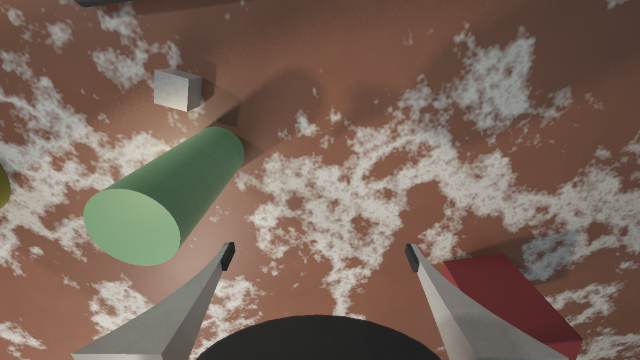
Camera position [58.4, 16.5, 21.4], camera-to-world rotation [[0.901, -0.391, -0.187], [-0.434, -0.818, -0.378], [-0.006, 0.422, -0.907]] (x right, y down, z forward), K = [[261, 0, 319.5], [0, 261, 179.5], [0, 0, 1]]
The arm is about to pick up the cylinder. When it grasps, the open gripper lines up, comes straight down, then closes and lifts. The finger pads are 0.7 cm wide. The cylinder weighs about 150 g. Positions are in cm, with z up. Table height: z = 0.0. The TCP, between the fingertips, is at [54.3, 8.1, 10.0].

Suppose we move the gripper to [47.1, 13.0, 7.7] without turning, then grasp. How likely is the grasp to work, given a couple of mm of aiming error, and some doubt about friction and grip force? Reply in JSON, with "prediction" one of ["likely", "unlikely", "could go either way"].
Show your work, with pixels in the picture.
Open fingertips: [101, 203] and [253, 204]
Their height above the table: 7.7 cm
Way in: clear.
The fingers overlap it by 3.7 cm from their tips.
Width at the pads: 4.1 cm
Once gripped, the pads press on it about 10° from head-on.
Weight: about 150 g
Center of mass: [188, 179], 0.7 cm horizontally from the middle of where it's gripped
The pads can hold that.
Answer: {"prediction": "likely"}

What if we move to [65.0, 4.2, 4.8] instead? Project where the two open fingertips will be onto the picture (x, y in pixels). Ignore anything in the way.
[414, 186] and [546, 187]

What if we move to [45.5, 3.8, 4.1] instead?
[197, 272] and [303, 273]
